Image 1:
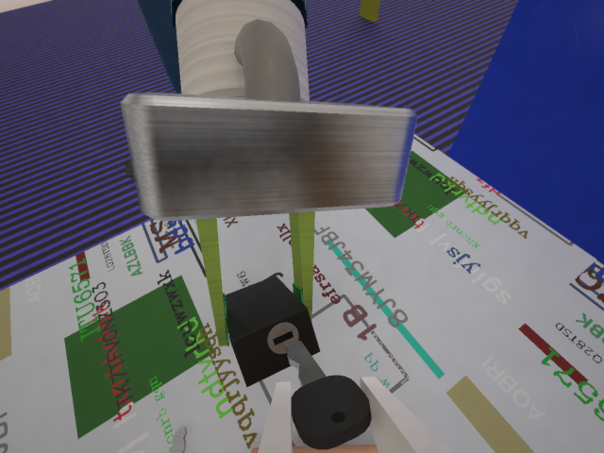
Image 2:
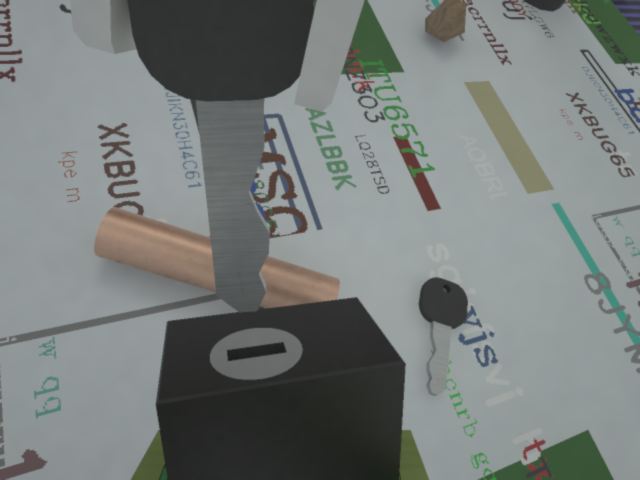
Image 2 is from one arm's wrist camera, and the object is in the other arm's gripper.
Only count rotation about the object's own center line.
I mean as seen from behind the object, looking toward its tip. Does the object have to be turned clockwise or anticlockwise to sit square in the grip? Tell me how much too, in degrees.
clockwise, 9°
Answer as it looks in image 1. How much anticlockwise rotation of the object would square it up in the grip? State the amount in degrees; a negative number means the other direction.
-9
